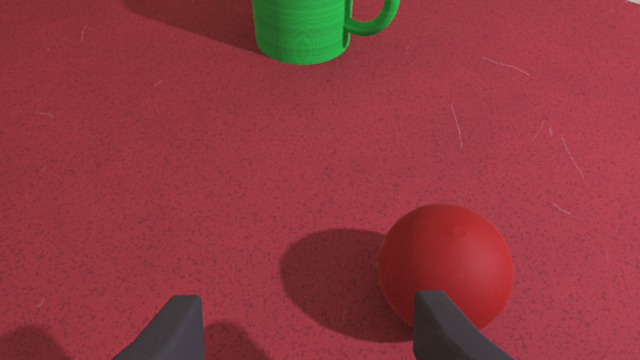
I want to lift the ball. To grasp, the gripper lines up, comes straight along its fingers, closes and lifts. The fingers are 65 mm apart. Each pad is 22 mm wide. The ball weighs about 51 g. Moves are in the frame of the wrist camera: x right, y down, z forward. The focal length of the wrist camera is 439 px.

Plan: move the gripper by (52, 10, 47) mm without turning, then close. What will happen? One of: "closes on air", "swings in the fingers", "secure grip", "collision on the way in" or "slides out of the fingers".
secure grip

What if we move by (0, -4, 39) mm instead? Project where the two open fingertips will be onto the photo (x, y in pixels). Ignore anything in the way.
(229, 285) and (392, 282)

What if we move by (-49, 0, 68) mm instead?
(136, 278) and (277, 275)
